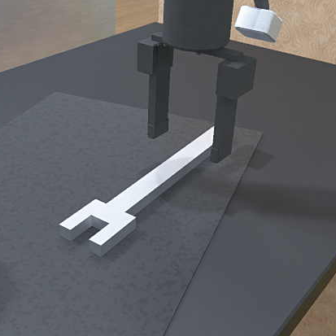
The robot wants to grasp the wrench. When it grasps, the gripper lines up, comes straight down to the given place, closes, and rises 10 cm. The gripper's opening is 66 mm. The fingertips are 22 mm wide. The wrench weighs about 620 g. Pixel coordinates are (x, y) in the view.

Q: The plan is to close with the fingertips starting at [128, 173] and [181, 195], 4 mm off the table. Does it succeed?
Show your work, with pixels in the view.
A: Way in: clear.
The fingers overlap it by 8 mm from their tips.
Width at the pads: 20 mm
Once gripped, the pads press on it head-on.
Weight: about 620 g
Center of mass: [156, 182], 1 mm horizontally from the middle of where it's gripped
The pads can hold that.
Answer: Yes.
